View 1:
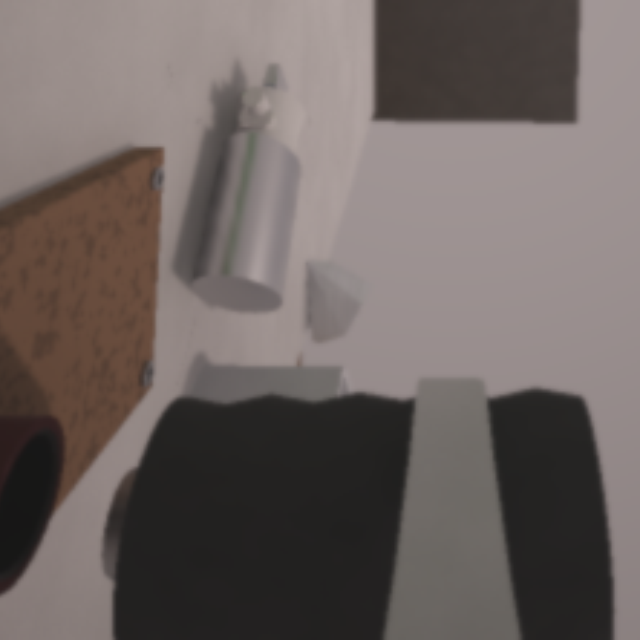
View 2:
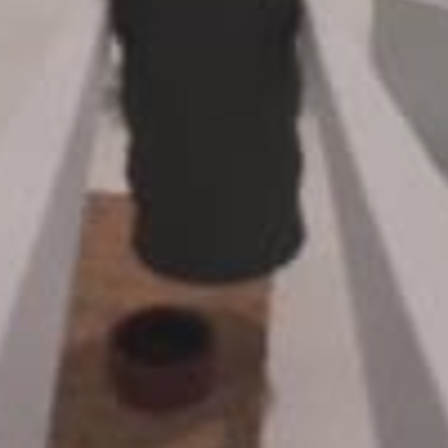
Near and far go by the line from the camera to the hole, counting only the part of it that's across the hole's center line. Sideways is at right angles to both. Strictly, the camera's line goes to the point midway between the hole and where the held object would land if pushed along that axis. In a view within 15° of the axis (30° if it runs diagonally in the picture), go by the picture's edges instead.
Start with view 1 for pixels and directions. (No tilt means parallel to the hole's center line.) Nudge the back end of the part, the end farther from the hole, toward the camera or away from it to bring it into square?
Away from it

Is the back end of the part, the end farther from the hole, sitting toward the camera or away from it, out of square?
Toward the camera

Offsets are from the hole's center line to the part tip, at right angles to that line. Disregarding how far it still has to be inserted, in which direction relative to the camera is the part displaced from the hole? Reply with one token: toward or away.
away

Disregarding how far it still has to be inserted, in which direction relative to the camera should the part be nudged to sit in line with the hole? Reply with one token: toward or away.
toward

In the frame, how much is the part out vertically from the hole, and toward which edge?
2.1 mm, toward the bottom edge

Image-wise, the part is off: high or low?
Low
